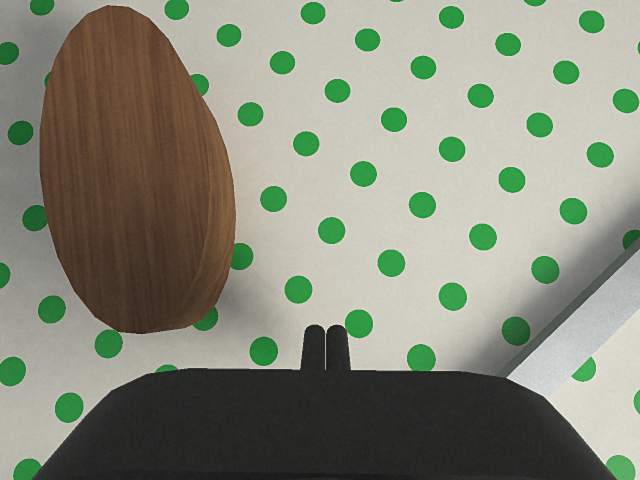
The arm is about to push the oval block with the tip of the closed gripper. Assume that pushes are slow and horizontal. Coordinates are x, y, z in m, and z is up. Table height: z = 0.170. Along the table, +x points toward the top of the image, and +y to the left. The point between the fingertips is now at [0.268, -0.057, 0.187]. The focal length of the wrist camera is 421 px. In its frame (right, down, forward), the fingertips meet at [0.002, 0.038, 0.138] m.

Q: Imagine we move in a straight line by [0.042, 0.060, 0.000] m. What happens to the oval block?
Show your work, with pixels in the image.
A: The push goes from [325, 355] to [151, 228].
In the image, it goes mostly left.
The center of mass is at [148, 177].
The push's line passes below the center of mass.
Pushing left, below the center of mass, turns it clockwise.
Answer: It slides, and turns clockwise by about 15° (seen from above).
